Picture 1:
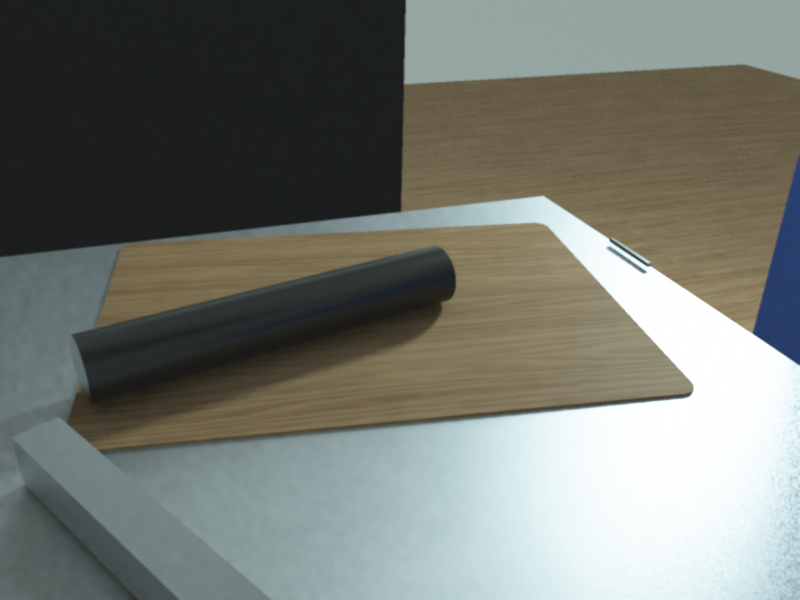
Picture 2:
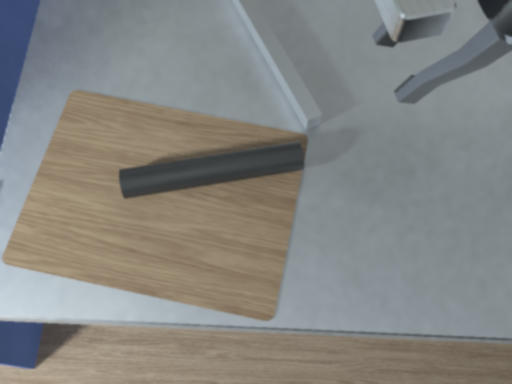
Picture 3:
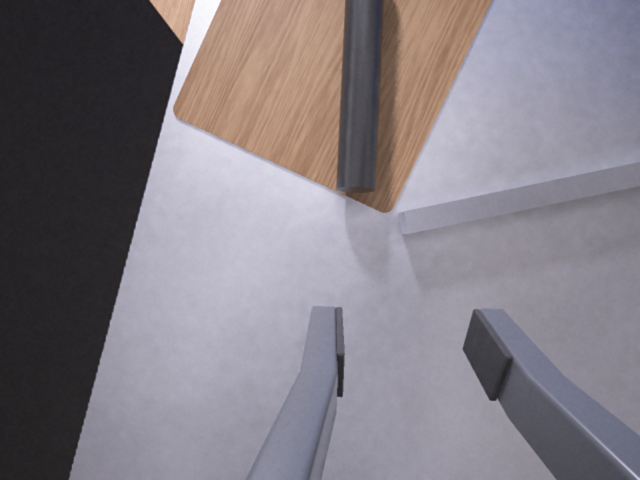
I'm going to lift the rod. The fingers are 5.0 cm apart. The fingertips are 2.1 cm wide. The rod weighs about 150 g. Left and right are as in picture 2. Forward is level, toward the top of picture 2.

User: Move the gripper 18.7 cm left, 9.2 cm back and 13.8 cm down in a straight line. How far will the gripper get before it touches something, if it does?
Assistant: About 19.2 cm
